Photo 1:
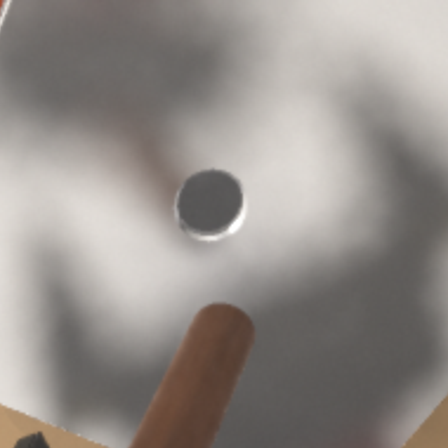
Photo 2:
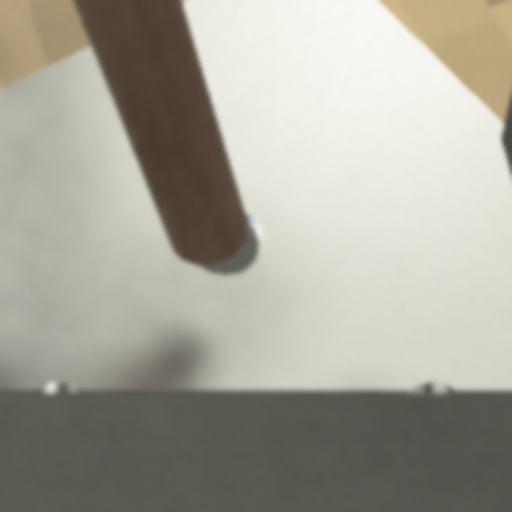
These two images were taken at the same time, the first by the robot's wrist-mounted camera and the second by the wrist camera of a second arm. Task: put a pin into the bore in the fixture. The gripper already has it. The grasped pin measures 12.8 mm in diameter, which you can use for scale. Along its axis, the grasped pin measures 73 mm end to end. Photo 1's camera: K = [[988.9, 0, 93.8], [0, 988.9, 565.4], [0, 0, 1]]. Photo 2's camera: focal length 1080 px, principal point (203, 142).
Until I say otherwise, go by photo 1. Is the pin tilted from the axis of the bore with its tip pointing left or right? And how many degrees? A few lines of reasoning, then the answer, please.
Tip at (222, 332)
30 mm back along its center line: (182, 422)
If it were straight, that would be at (239, 421)
The difference has a component of 56.3 px left
At about 5.86 px/mm, that's 56.3 / 5.86 = 9.6 mm
Its back end leans asin(9.6 / 30) = 19° that way, so its tip points right
Answer: 19° right
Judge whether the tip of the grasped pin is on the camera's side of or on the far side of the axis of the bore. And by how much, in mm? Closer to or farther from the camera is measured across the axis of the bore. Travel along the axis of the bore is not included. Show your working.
Photo 1: tip at (222, 332), bore at (210, 206)
Photo 2: tip at (208, 231), bore at (223, 239)
Let g be the gap along the axis, d the offset away from photo 1's camera, and s the offset to the right in photo 1
s ≈ -2.4 mm
In photo 1 it looks 23.1 mm out along the axis: 0.4 g + 0.92 d + 0.01 s = 23.1
In photo 2 it looks 0.7 mm out along the axis: 0.51 g - 0.86 d - 0.01 s = 0.7
Solving: g = 25.2 mm, d = 14.2 mm
Answer: 14.2 mm to the far side
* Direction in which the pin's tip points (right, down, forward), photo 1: [0.32, -0.67, 0.67]
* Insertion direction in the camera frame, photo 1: [0.00, -0.68, 0.73]
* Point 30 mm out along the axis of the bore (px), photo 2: (245, 145)
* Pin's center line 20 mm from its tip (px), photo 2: (179, 148)
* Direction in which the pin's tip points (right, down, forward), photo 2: [0.21, 0.65, 0.73]
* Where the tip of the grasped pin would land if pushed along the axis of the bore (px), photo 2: (194, 305)
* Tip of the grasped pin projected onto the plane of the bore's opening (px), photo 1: (211, 272)
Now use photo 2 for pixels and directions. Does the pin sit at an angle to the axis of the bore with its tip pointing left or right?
Right
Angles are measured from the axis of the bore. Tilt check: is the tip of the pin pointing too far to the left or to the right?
right
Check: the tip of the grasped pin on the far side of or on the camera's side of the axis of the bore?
Camera's side
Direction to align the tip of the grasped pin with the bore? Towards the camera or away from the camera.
Away
